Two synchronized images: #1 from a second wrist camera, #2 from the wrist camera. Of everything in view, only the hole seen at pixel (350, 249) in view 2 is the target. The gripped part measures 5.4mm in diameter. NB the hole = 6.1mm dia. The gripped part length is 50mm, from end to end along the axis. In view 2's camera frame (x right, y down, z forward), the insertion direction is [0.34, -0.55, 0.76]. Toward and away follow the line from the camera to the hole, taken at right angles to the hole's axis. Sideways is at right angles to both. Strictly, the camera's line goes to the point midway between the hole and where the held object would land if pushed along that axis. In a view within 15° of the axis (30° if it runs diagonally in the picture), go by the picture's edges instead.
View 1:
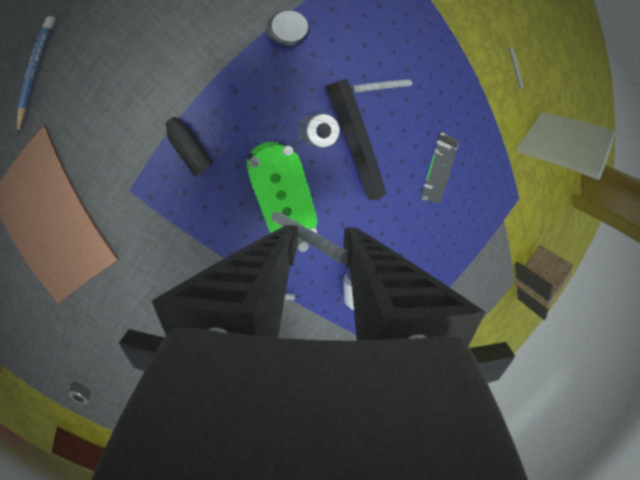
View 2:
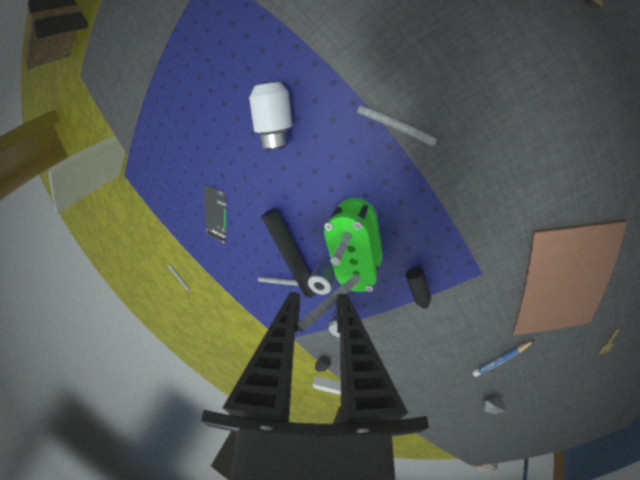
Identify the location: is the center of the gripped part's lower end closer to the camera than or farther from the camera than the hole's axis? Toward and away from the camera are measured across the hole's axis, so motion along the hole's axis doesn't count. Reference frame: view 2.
Farther
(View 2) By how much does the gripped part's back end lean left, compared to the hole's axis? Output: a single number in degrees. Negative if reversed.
+21.2
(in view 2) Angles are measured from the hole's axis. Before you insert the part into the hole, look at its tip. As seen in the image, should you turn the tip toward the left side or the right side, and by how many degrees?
The left side, 21.2 degrees
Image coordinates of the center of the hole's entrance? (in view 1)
x=286, y=211
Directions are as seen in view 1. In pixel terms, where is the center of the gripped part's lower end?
x=275, y=216
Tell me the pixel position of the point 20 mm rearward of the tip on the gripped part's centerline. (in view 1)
x=298, y=230
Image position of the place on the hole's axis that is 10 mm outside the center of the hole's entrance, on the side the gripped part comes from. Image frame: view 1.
x=290, y=217
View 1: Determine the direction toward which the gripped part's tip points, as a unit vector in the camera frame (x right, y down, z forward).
[-0.64, -0.37, 0.68]
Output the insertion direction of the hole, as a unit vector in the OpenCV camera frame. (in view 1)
[-0.31, -0.42, 0.85]
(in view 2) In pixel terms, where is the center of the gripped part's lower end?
x=356, y=278
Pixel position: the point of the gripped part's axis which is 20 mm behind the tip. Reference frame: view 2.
x=336, y=296
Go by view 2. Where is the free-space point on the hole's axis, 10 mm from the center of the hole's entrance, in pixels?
x=346, y=258
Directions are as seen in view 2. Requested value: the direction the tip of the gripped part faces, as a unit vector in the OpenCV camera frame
[0.66, -0.42, 0.62]
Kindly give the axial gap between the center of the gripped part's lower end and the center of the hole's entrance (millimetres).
20
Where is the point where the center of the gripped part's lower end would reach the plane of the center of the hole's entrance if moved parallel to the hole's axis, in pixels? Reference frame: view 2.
x=363, y=258
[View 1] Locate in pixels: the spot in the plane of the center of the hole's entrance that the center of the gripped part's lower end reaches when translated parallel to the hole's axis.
x=270, y=204
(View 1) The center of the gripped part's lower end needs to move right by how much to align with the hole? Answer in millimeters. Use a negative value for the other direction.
+6
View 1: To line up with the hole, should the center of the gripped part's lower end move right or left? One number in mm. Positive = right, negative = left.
+6
